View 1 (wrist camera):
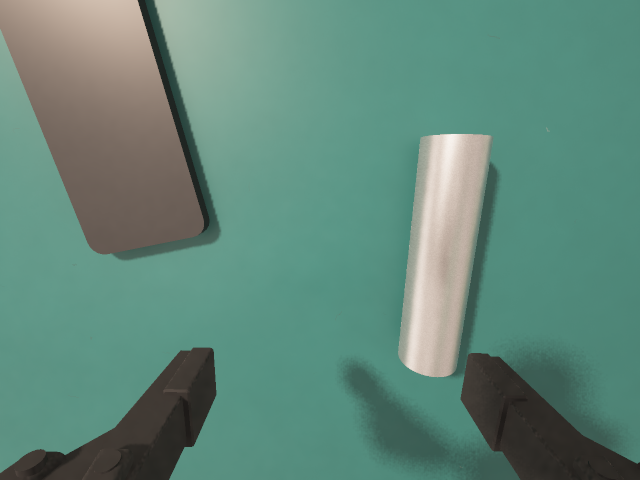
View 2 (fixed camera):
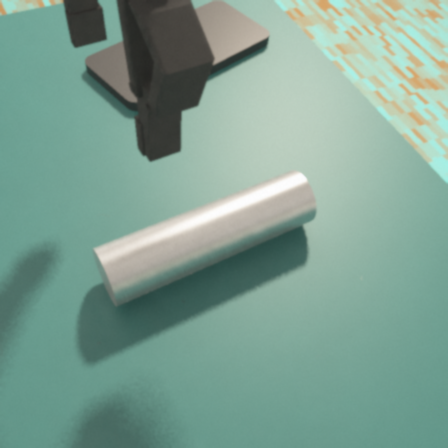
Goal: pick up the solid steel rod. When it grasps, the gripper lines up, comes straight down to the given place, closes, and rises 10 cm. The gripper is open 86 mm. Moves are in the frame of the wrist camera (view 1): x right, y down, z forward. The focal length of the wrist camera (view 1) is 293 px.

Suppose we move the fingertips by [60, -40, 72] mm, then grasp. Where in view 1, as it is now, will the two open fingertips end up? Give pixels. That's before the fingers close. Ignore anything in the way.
[361, 249] and [505, 253]

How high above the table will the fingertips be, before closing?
6 mm

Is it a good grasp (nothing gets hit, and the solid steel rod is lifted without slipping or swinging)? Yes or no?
Yes

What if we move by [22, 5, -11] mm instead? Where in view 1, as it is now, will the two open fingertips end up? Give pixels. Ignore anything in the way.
[275, 403] and [551, 408]

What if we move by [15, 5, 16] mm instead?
[267, 367] and [481, 371]
